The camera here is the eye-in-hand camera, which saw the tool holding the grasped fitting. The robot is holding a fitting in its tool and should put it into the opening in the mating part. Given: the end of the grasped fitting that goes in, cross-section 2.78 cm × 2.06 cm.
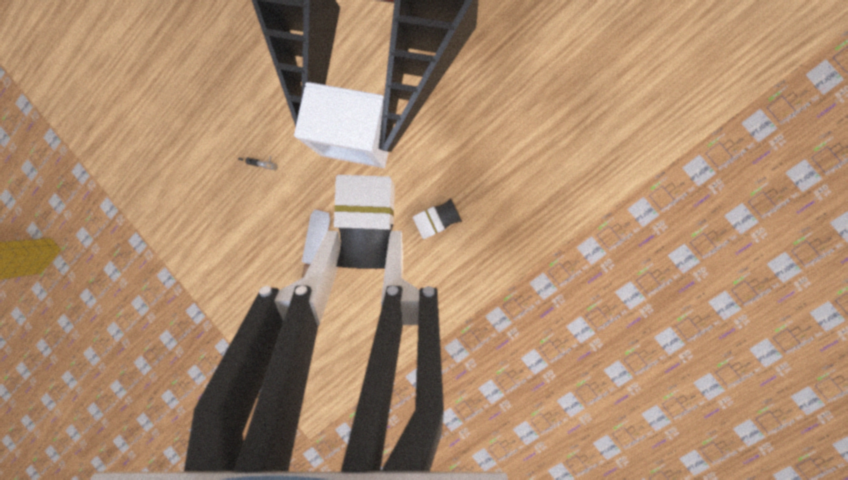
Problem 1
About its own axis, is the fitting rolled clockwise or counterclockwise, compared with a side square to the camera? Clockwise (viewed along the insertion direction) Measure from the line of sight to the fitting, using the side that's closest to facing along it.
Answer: counterclockwise
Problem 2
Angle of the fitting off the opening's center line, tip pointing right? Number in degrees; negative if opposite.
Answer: -10
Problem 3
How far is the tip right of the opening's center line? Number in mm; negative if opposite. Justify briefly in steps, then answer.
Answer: Tip at (367, 179), opening at (343, 153)
Gap along the axis ≈ 9.8 mm
Pushed straight in, it lands at (371, 161)
Its miss has a component of 28.9 px right
Scale that way ≈ 1.95 px/mm
Offset = 28.9 / 1.95 = 14.8 mm
=> 14.8
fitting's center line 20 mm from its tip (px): (365, 216)
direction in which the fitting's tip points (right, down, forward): [0.04, -1.00, 0.00]
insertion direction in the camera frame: [0.21, -0.98, 0.02]
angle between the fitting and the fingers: 52 deg
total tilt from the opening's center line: 10 deg
